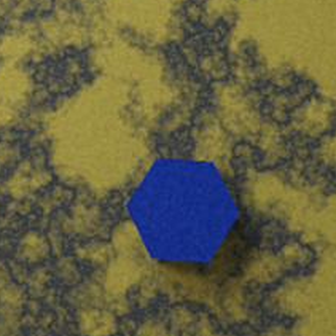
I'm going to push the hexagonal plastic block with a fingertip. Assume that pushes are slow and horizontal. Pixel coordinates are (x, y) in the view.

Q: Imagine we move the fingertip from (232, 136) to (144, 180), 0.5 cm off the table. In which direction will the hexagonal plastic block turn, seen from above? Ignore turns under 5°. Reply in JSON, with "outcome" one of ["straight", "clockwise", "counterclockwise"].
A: {"outcome": "counterclockwise"}
